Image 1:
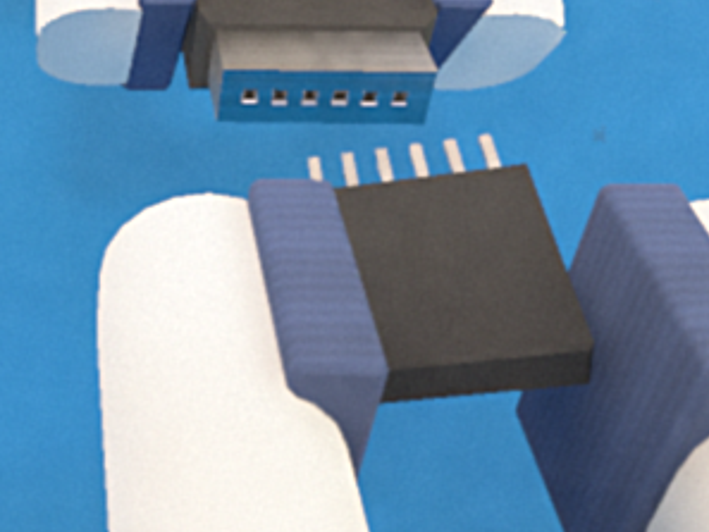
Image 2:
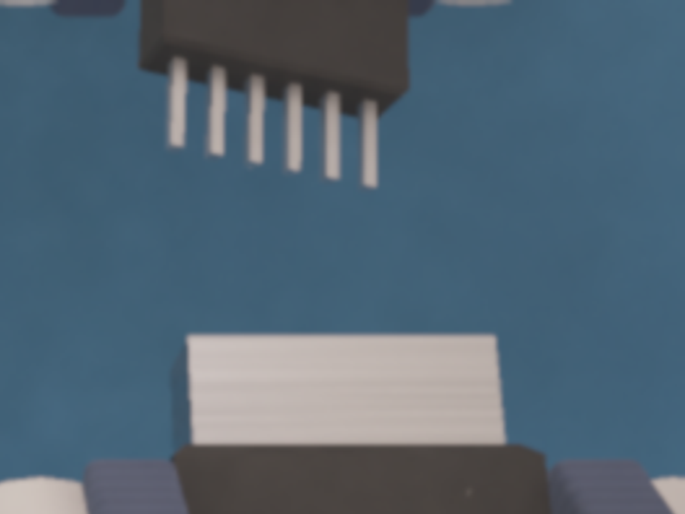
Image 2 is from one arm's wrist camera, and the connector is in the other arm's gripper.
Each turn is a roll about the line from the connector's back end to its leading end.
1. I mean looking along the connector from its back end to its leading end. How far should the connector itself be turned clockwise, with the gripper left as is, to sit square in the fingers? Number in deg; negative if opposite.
13
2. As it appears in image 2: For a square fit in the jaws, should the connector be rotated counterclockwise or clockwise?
Counterclockwise
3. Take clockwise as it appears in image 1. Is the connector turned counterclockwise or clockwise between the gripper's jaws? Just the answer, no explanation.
Counterclockwise
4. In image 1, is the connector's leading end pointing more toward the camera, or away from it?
Away
